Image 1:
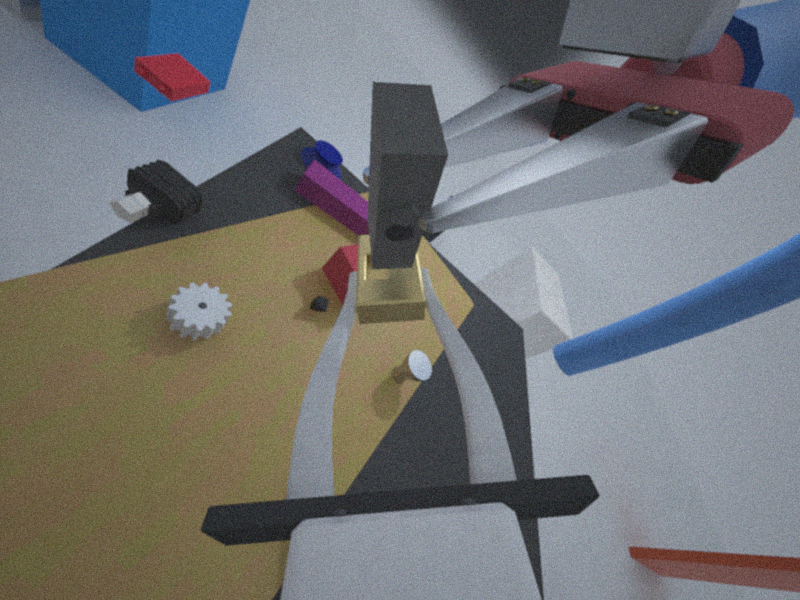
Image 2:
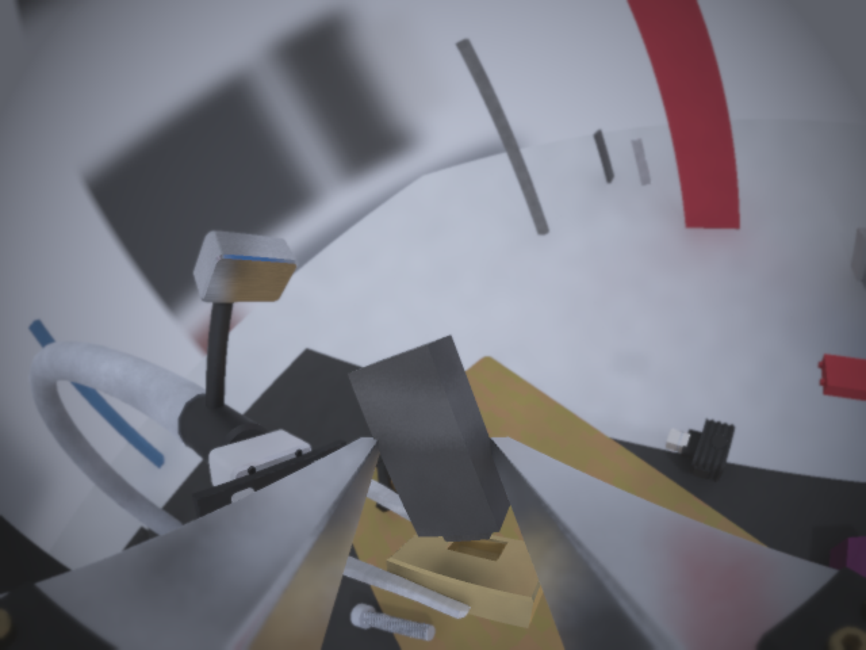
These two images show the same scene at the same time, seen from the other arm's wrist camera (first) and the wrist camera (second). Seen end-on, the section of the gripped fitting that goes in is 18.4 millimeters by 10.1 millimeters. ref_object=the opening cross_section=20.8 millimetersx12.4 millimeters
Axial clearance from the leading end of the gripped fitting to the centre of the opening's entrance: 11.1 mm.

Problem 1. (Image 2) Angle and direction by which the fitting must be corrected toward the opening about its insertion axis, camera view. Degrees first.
4° clockwise
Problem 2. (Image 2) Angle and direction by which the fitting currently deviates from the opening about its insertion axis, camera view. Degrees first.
4° counterclockwise
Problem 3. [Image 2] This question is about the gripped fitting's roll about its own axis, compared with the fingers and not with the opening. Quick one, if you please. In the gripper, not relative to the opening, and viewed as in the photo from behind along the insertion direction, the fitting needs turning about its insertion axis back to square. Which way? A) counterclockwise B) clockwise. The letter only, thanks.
A
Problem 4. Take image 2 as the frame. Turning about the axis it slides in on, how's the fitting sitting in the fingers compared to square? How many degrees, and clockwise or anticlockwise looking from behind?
26 degrees clockwise
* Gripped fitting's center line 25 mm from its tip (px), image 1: (392, 217)
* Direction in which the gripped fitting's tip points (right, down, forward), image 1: [-0.12, 0.40, 0.91]
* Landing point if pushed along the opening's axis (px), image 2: (470, 554)
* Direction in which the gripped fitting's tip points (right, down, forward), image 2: [0.35, 0.94, -0.02]
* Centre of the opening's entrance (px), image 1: (377, 265)
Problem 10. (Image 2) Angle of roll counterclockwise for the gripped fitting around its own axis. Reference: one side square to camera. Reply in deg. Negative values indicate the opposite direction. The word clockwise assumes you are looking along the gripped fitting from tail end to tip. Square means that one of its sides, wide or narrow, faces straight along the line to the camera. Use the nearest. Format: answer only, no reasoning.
-32
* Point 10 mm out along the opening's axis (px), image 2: (477, 526)
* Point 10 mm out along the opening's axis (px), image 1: (375, 251)
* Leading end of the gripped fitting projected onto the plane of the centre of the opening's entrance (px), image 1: (388, 264)
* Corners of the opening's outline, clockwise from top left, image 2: (459, 532), (506, 542), (496, 560), (447, 548)
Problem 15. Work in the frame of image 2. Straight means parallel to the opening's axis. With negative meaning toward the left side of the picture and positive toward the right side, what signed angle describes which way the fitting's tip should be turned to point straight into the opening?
-20°
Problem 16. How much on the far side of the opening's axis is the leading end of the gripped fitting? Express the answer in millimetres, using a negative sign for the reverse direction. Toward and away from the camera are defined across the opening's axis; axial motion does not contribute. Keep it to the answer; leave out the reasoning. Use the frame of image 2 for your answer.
-6
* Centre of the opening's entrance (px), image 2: (476, 545)
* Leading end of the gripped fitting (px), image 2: (471, 533)
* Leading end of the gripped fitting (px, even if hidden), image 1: (387, 248)
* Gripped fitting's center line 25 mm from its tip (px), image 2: (449, 479)
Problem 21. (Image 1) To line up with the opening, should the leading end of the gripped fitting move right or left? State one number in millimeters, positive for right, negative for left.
-7
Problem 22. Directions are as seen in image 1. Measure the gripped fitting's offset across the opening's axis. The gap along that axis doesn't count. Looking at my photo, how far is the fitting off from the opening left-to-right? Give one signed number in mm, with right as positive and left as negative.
+7 mm
